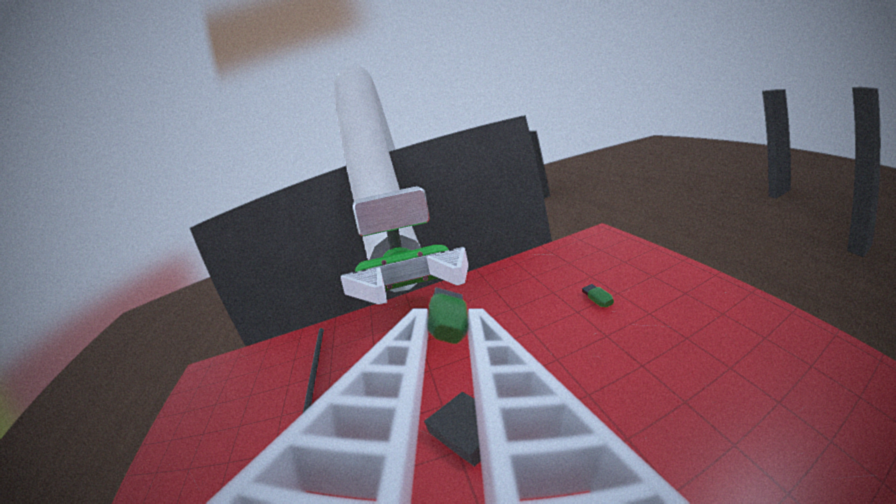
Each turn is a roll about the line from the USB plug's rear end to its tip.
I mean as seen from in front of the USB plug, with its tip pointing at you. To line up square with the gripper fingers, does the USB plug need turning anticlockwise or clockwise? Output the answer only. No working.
clockwise
